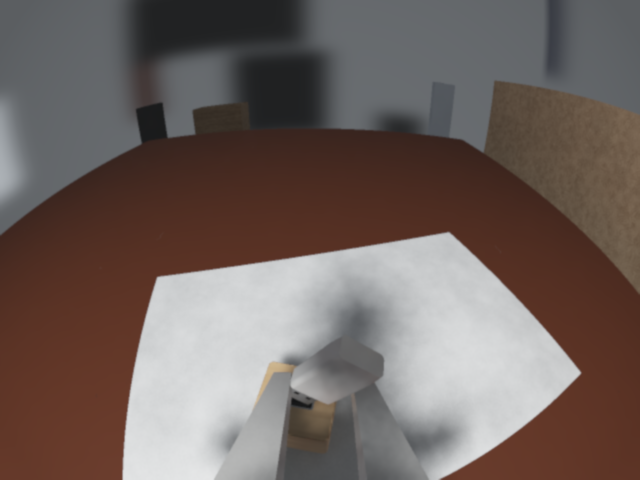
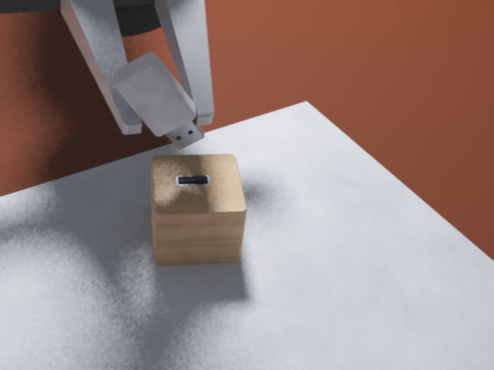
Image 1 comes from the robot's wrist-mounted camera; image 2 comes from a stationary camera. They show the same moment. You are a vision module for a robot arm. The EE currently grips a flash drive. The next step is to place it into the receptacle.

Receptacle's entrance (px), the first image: [299, 401]
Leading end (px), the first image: [296, 394]
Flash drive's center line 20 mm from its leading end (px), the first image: [324, 379]
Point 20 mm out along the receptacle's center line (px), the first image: [296, 383]
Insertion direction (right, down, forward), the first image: [0.00, 0.84, 0.54]
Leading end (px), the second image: [191, 140]
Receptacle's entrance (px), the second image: [193, 180]
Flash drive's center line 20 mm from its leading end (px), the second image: [164, 107]
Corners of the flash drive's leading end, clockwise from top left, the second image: [178, 143], [204, 130], [205, 138], [178, 150]
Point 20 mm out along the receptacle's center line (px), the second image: [195, 141]
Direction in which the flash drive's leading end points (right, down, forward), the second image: [0.45, 0.59, 0.67]
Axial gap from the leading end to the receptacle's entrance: 18 mm
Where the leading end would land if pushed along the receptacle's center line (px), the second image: [189, 174]
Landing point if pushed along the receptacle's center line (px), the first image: [299, 409]
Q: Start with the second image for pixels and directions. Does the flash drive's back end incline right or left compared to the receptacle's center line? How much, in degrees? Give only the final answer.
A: 32° left
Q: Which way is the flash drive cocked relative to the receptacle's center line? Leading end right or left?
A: Right
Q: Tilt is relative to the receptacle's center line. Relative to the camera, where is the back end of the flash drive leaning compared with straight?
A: Toward the camera
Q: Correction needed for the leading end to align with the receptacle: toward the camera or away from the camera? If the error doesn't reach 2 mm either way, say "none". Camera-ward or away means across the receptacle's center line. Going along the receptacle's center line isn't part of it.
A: Toward
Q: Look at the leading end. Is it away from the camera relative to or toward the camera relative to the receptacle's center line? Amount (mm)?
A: 4 mm away
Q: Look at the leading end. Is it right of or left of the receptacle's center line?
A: Left
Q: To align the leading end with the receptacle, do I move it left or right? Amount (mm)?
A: 2 mm right
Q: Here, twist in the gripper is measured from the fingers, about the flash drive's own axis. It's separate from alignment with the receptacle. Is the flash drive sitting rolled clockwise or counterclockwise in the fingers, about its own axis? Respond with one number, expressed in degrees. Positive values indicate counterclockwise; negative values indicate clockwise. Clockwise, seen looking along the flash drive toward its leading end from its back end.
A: -13
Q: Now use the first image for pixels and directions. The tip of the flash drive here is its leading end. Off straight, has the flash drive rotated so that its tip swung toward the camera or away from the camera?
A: Away from the camera
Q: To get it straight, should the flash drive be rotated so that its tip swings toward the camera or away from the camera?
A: Toward the camera
